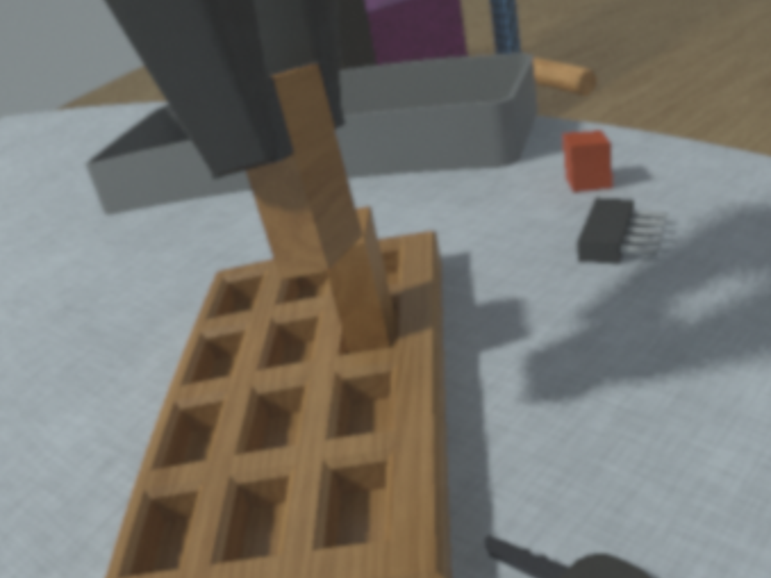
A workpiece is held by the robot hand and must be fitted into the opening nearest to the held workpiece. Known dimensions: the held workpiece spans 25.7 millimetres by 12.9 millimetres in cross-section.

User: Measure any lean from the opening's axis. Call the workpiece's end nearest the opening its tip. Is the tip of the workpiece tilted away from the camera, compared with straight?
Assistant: No
